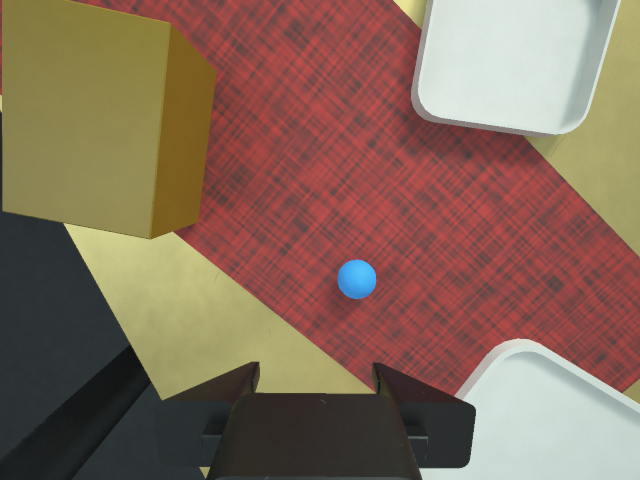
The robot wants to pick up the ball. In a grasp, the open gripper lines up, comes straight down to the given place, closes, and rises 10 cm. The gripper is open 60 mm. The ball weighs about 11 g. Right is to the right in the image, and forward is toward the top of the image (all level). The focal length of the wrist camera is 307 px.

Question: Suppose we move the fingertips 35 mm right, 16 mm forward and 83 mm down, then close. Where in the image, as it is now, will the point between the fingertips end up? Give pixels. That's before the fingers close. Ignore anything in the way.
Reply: [360, 286]

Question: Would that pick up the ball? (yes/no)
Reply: no

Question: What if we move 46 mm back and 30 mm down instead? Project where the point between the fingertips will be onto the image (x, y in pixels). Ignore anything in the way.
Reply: [316, 404]

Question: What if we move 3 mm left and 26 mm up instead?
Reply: [309, 404]
